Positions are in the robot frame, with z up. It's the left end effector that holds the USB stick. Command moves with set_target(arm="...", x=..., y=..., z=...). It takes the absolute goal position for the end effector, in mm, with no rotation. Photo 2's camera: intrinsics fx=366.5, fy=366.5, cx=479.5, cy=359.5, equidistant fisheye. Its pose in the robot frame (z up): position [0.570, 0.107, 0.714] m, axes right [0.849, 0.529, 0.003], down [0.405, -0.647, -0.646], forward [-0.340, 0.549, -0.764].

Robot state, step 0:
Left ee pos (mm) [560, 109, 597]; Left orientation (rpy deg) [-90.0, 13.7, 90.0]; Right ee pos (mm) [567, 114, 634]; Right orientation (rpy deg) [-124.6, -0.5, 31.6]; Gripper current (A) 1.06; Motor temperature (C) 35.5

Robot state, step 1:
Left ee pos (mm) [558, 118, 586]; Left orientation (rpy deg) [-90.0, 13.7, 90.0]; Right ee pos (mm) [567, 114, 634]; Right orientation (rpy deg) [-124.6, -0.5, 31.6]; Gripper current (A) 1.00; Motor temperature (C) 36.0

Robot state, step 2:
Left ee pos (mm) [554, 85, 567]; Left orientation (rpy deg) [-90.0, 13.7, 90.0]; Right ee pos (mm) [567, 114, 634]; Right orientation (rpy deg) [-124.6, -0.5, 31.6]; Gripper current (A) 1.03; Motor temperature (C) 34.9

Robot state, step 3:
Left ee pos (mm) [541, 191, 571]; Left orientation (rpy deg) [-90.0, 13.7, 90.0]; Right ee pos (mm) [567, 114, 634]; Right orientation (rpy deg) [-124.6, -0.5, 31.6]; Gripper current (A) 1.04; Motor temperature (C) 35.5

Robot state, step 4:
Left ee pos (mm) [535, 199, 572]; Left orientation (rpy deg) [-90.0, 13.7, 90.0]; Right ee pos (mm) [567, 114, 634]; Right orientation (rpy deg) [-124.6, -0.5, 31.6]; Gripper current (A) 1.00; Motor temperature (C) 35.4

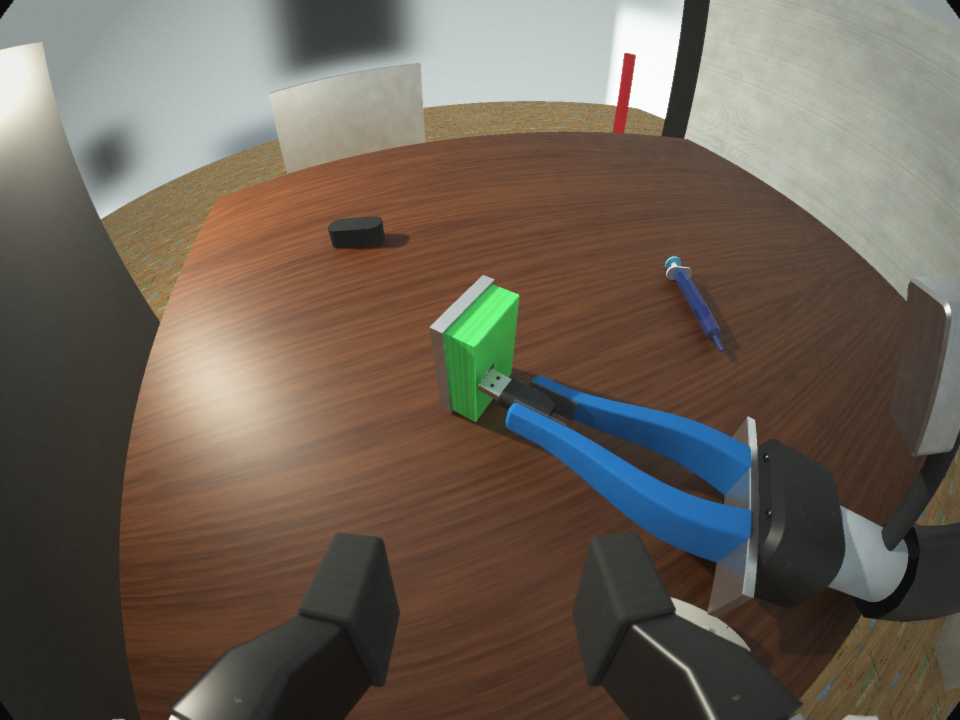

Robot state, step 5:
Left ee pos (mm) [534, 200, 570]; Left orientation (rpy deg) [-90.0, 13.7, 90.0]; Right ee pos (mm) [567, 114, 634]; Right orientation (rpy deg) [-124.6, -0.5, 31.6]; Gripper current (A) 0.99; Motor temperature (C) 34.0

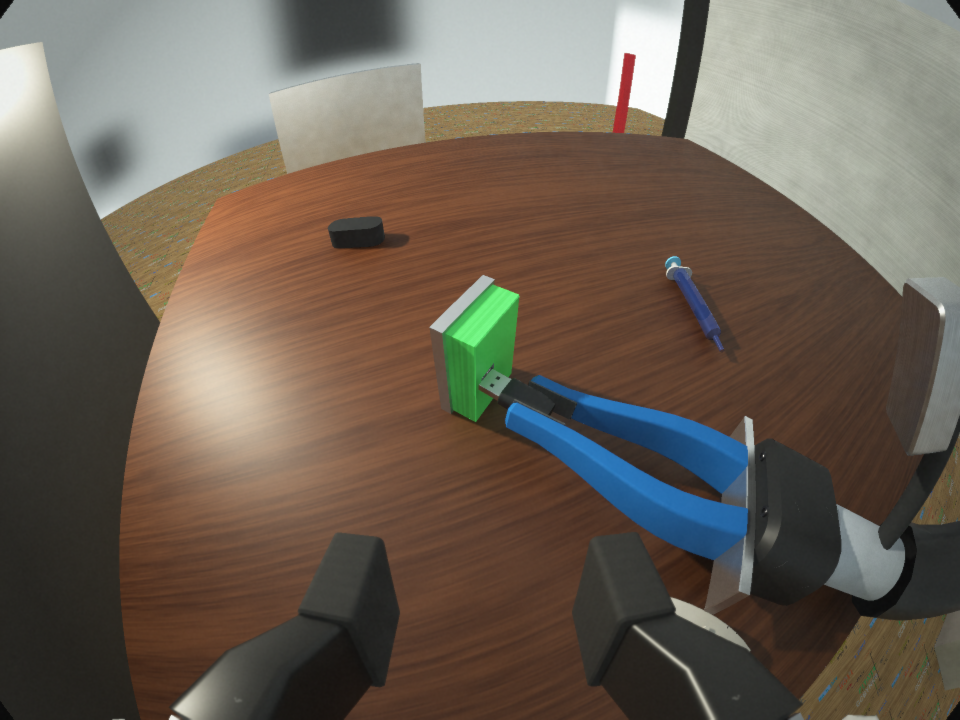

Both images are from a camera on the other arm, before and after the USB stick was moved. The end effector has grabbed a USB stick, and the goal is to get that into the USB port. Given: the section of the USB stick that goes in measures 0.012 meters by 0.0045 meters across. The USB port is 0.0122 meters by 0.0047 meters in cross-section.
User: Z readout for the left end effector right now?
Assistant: 570 mm
